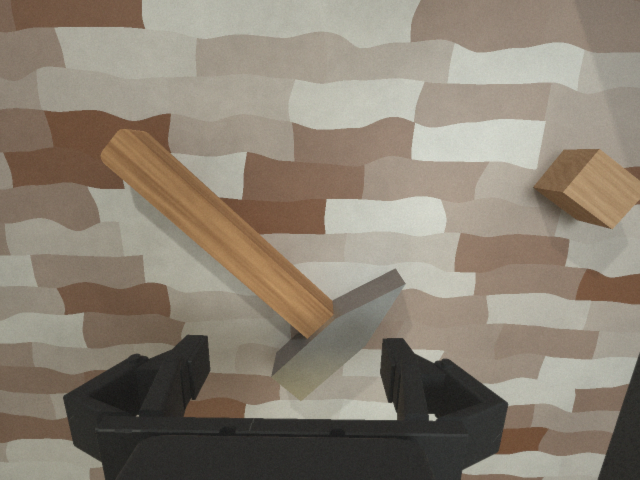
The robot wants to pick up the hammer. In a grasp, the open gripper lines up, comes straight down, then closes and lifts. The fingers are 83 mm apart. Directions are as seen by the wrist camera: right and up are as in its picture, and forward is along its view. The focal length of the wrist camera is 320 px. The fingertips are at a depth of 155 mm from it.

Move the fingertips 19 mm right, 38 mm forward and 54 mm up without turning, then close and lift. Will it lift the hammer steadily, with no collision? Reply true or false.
false

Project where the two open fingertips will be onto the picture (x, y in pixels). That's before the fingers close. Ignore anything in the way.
[262, 240] and [400, 243]

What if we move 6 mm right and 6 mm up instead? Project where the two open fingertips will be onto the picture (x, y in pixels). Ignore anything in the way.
[221, 339] and [393, 342]

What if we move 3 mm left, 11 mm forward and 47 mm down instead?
[211, 436] and [371, 439]

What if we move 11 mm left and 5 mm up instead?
[187, 341] and [359, 344]
